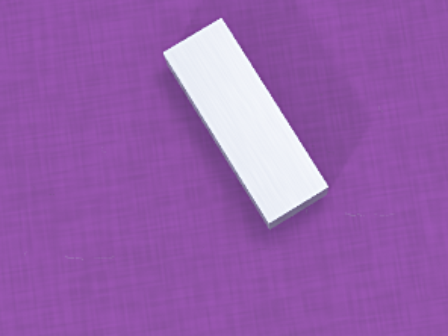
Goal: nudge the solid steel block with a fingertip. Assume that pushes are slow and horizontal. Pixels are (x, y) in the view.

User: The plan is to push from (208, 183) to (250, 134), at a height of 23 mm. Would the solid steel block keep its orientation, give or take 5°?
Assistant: No.
